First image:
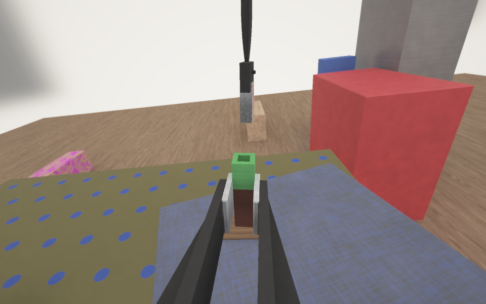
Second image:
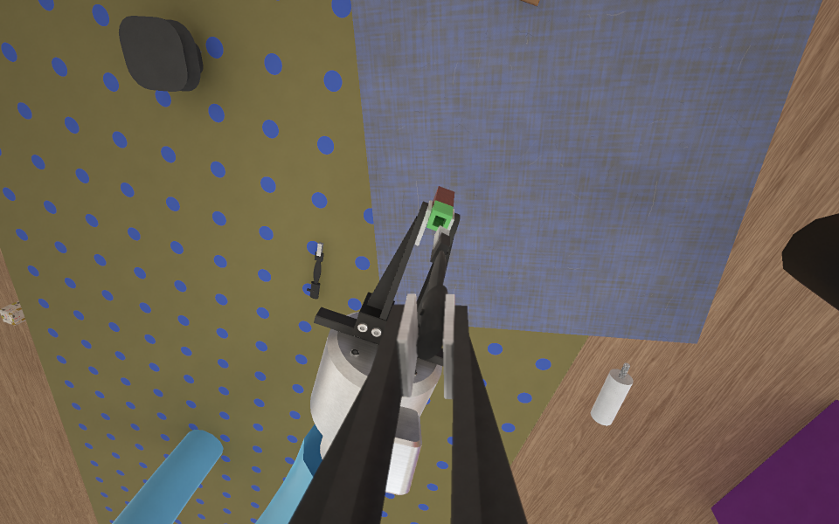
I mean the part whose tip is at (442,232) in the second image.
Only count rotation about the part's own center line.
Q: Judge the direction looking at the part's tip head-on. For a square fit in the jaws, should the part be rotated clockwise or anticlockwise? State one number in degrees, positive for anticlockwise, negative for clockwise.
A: -28

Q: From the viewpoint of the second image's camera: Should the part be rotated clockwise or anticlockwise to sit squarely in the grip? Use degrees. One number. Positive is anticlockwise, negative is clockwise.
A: +28

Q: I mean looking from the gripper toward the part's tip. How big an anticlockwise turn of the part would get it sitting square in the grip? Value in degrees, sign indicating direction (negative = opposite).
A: +28
